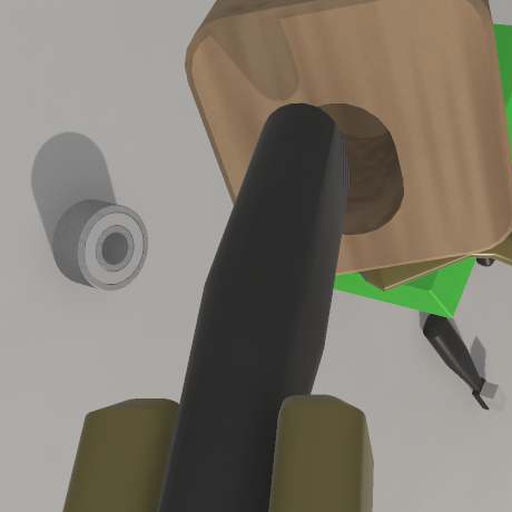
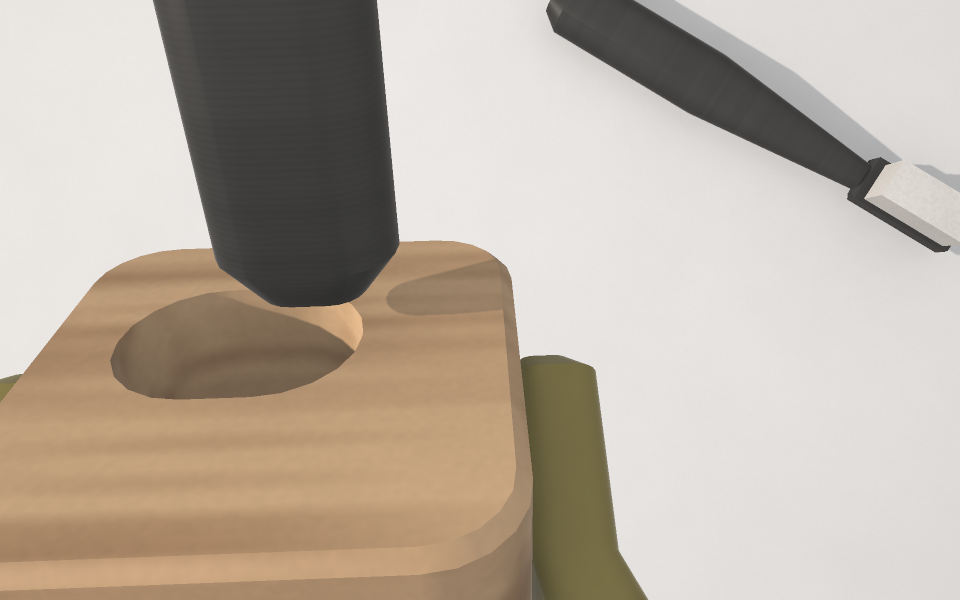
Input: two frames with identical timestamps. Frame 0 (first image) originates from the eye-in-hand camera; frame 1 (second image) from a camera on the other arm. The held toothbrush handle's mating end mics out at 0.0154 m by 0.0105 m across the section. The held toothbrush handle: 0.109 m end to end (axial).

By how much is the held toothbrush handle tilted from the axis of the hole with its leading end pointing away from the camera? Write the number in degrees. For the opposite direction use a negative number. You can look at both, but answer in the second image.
0
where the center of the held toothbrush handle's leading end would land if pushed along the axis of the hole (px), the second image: (320, 315)
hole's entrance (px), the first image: (345, 172)
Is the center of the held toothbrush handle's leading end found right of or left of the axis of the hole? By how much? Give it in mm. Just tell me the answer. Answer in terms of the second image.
7 mm right
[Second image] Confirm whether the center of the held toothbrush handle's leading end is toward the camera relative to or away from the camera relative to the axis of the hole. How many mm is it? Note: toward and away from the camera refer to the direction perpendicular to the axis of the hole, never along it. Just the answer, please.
1 mm away
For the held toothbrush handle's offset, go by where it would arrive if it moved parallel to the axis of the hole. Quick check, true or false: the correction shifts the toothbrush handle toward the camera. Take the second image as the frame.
True
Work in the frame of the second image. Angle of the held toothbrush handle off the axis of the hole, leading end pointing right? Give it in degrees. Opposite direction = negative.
0
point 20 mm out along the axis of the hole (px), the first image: (333, 244)
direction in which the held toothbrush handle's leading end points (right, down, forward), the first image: [-0.02, -0.61, 0.79]
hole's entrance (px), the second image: (240, 338)
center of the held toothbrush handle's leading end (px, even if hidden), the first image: (310, 144)
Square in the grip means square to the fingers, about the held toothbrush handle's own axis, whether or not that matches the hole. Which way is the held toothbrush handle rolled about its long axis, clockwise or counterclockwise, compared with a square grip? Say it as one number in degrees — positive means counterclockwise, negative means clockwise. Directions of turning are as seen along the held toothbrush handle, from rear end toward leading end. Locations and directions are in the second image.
9
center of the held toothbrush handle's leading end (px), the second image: (315, 287)
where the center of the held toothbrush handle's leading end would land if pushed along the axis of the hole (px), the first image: (312, 135)
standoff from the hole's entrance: 3 mm
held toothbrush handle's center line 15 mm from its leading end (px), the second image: (287, 120)
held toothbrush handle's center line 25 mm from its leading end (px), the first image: (286, 237)
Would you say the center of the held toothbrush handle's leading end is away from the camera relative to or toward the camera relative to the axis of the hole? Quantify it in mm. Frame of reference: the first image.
4 mm toward
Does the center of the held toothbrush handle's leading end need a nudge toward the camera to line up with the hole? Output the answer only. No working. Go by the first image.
no
